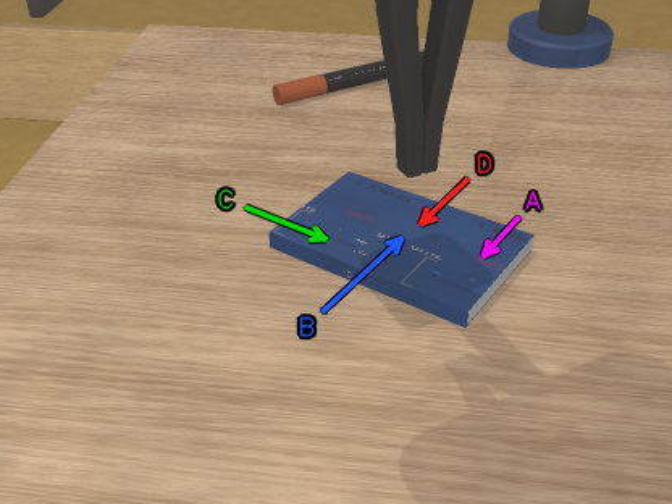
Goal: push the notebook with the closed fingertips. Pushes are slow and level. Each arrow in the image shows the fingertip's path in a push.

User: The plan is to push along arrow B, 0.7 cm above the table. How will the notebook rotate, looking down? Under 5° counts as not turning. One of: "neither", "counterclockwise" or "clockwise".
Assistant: neither
